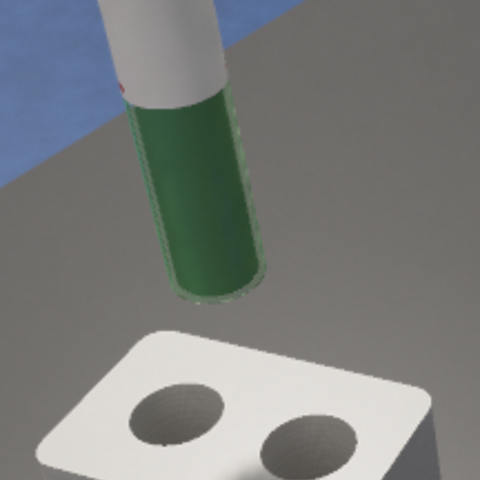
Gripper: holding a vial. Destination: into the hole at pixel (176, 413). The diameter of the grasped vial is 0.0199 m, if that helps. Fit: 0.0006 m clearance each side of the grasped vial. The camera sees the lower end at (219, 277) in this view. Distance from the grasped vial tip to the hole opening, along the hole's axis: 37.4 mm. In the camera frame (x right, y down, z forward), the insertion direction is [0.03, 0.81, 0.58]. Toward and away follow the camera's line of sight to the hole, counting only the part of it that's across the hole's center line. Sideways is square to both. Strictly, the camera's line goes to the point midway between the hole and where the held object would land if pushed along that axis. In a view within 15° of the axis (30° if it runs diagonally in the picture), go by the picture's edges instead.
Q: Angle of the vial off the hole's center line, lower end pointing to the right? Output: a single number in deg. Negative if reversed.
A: 0
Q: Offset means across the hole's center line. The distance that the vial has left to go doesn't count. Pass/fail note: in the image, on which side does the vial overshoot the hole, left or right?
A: Right
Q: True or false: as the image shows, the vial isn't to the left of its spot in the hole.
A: True
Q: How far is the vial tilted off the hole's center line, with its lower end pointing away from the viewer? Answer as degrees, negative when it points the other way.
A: 0
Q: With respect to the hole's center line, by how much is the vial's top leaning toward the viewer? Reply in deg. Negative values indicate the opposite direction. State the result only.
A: 0
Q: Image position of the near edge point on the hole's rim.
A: (183, 443)
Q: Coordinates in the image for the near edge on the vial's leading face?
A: (226, 301)
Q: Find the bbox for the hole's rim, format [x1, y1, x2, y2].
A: [128, 383, 224, 446]
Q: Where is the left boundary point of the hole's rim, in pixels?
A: (129, 426)
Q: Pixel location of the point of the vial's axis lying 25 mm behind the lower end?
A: (196, 177)
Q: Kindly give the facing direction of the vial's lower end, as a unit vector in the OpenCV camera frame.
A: [0.03, 0.81, 0.58]
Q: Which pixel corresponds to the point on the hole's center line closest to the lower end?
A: (141, 280)
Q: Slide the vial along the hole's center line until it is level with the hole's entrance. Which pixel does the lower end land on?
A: (249, 411)
